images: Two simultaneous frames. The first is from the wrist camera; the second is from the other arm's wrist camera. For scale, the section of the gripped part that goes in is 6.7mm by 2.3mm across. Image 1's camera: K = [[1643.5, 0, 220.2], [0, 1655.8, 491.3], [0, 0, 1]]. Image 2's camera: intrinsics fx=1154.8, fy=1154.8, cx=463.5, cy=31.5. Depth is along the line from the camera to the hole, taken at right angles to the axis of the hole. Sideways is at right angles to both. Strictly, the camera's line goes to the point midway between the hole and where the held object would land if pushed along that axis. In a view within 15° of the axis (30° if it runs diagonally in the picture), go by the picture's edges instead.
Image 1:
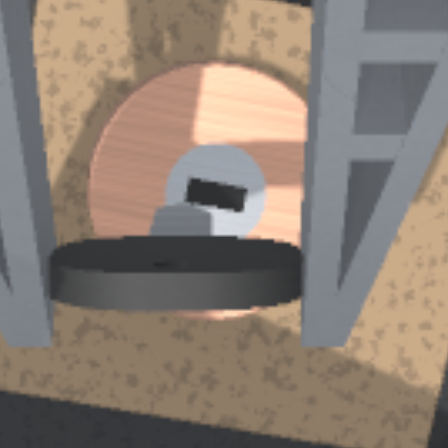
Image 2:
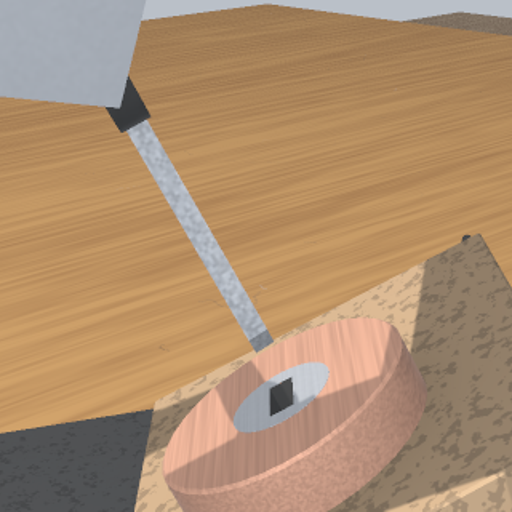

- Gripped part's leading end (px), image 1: (185, 214)
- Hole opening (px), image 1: (216, 195)
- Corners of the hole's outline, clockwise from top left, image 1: (189, 177), (247, 188), (242, 212), (184, 201)
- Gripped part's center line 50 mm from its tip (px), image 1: (174, 283)
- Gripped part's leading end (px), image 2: (263, 343)
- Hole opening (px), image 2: (281, 396)
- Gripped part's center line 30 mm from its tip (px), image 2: (136, 124)
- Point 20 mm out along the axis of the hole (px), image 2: (202, 255)
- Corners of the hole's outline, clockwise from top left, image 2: (269, 388), (292, 376), (293, 404), (270, 417)
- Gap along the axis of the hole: 8.6 mm
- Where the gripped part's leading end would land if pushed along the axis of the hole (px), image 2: (297, 405)
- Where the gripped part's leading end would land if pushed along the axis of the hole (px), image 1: (179, 204)
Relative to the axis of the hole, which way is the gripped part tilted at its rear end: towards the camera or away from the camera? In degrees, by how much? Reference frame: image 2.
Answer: Towards, 6.3°
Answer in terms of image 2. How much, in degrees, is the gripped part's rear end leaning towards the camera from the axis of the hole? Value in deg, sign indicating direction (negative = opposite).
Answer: 6.3
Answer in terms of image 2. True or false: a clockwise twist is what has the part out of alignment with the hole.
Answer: False
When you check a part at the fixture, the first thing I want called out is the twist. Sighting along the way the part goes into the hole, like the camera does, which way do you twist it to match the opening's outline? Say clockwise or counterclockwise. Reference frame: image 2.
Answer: clockwise
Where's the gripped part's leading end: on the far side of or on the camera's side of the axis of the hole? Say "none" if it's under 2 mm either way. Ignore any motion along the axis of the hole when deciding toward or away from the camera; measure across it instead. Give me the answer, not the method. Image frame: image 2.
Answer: Camera's side
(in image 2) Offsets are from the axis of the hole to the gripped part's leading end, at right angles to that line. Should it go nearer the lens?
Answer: No
